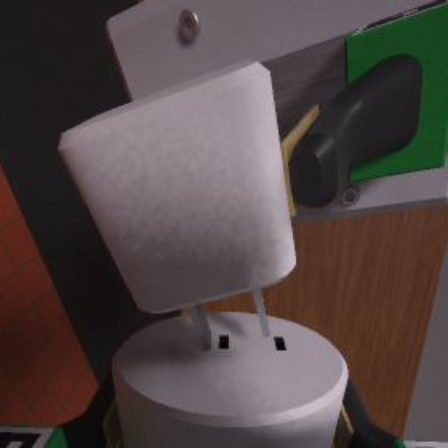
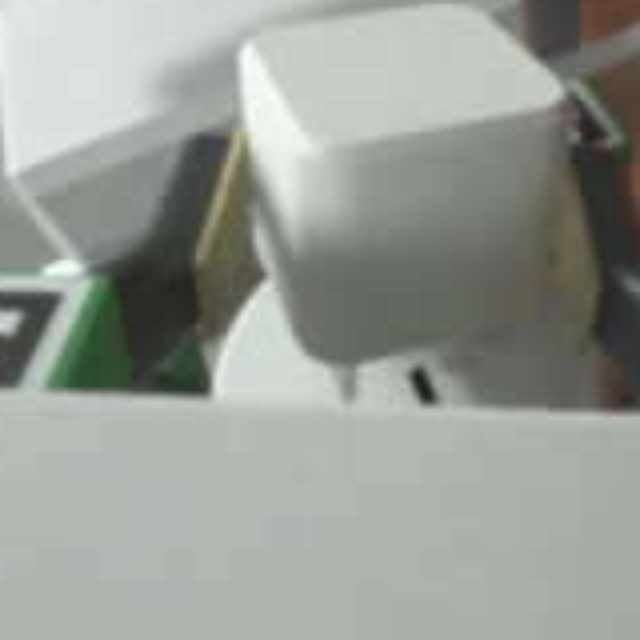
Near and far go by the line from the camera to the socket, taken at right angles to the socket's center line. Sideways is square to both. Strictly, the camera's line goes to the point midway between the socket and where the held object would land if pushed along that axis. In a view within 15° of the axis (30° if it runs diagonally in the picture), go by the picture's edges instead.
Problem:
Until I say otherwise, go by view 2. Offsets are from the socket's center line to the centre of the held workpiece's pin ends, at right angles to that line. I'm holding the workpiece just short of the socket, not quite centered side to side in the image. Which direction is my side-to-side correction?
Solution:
Leftward.

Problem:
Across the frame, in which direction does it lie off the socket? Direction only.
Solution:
right

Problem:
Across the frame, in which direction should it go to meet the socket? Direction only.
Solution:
left

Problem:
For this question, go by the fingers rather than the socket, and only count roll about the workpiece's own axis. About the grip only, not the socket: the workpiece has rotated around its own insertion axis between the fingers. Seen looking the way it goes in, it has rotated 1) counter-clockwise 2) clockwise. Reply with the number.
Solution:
1

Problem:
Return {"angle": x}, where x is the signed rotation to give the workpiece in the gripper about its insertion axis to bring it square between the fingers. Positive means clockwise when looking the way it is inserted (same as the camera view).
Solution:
{"angle": 23}

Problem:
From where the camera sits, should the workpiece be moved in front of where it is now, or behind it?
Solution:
in front

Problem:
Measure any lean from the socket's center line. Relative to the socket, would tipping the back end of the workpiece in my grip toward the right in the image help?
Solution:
No

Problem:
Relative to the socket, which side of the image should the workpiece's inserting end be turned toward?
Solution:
Right

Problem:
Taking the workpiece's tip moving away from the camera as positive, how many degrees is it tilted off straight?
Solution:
-12°
